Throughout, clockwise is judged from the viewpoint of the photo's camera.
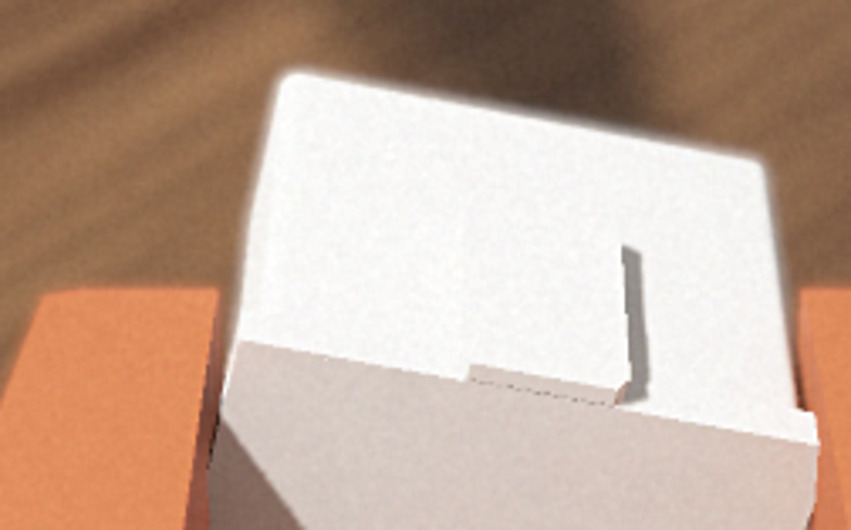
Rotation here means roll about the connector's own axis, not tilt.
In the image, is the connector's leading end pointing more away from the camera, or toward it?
Away

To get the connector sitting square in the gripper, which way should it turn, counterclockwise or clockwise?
Counterclockwise

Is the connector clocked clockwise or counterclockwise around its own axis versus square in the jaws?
Clockwise
